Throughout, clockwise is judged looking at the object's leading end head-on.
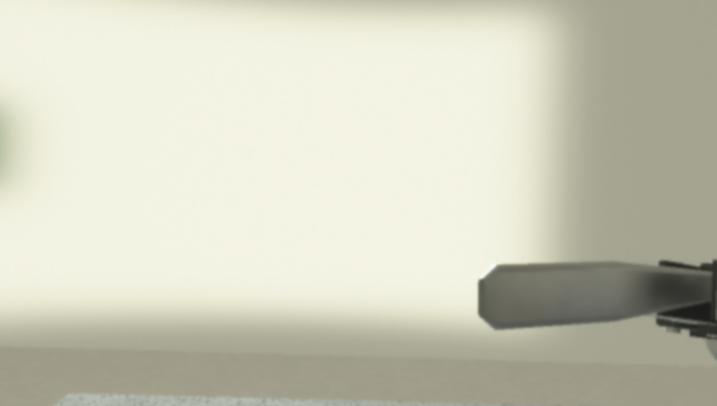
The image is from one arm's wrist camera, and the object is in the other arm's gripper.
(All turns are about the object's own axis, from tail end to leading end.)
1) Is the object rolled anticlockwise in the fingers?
no

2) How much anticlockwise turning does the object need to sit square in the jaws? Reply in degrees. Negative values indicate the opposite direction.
5.0
